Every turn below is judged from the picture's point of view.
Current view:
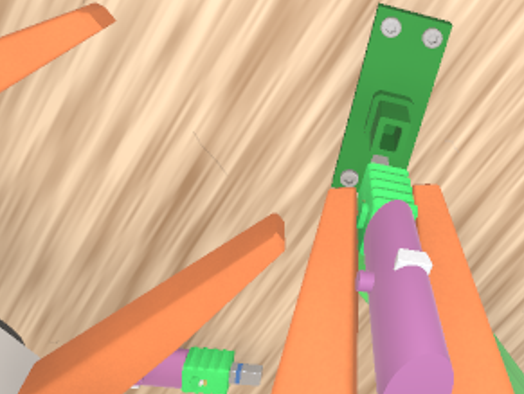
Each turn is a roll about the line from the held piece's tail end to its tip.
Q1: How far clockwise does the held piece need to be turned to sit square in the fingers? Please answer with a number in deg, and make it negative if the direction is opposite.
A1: -17.9
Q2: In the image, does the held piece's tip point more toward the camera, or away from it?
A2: away
